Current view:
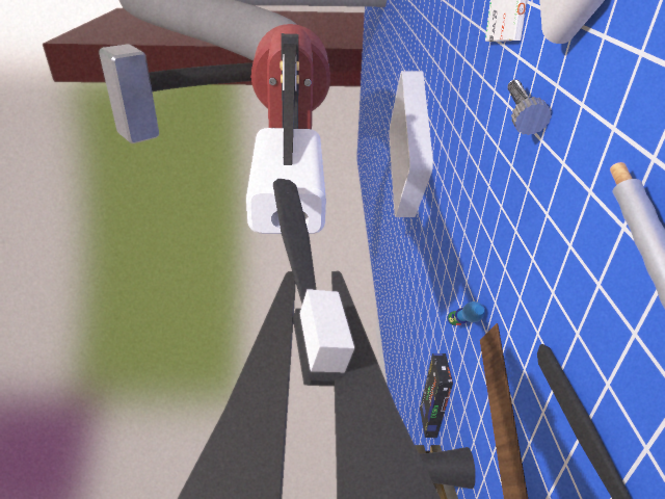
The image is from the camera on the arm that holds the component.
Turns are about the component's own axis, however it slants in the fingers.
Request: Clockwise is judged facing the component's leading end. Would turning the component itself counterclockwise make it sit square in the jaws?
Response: no

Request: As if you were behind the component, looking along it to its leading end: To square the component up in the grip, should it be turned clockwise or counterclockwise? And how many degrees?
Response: counterclockwise, 15°

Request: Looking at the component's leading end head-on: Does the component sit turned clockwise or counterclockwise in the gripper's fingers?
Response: counterclockwise

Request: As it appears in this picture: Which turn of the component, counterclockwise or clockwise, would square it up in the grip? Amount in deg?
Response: counterclockwise, 15°
